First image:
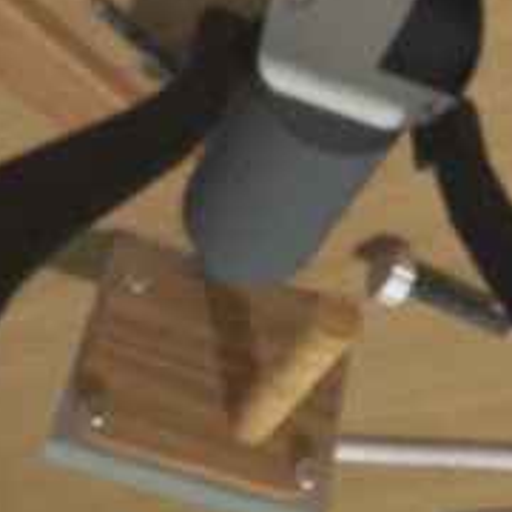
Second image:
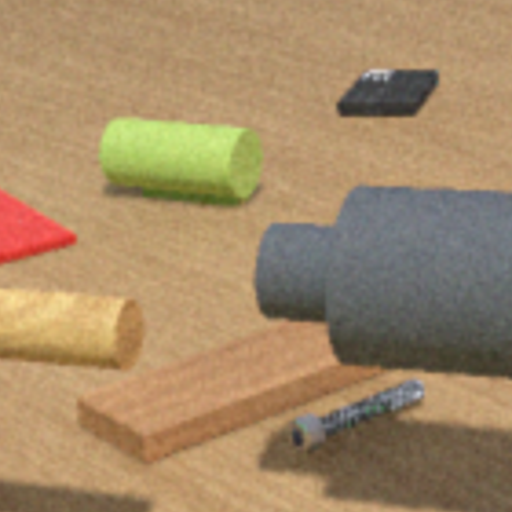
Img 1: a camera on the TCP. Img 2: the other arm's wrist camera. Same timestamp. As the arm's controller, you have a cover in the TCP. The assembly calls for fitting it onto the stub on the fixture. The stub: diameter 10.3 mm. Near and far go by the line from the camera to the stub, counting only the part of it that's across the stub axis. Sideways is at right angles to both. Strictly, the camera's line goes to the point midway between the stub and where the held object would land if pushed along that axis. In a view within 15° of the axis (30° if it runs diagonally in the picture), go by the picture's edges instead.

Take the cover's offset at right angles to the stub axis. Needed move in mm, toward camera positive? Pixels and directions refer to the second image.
23.9 mm
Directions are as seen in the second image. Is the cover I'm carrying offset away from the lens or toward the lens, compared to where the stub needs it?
It's offset away from the lens.
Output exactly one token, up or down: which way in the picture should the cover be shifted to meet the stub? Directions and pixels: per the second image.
down
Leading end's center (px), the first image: [232, 249]
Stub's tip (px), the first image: [338, 316]
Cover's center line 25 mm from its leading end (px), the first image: [273, 181]
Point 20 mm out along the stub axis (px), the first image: [376, 270]
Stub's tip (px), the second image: [129, 334]
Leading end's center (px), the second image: [270, 270]
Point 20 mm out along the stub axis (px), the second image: [262, 345]
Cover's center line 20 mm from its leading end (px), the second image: [401, 279]
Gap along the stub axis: 11.8 mm
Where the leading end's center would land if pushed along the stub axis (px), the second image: [197, 266]
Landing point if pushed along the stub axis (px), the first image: [215, 277]
